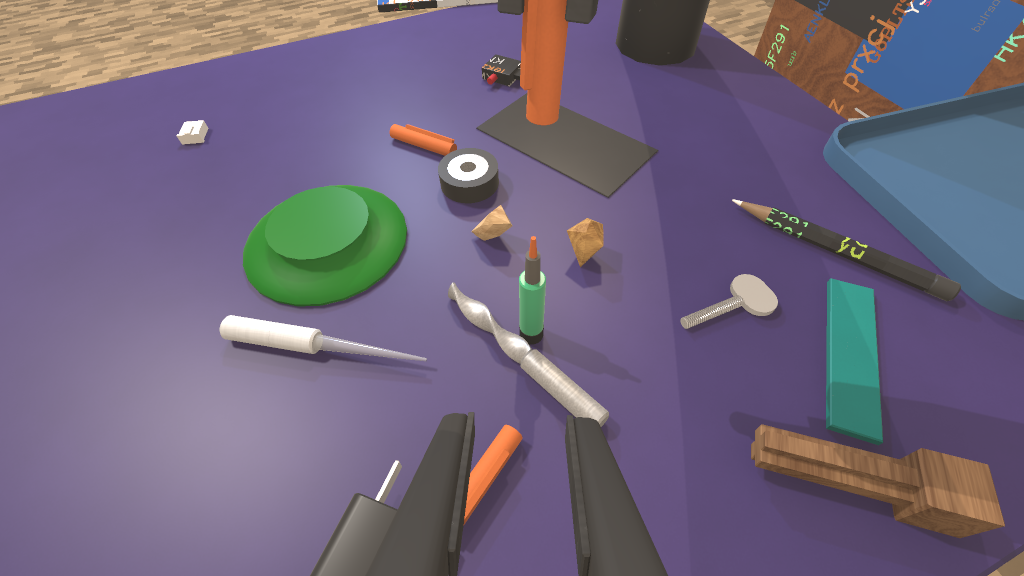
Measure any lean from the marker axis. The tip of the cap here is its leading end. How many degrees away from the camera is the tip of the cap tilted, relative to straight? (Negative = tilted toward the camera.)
-6°
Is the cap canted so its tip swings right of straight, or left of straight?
Left
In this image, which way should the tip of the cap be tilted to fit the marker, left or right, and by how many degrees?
Right, 2 degrees
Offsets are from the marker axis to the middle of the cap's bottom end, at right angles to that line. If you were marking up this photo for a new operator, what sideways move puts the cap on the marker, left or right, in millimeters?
Left, 1.8 mm
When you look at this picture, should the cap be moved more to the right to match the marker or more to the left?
left
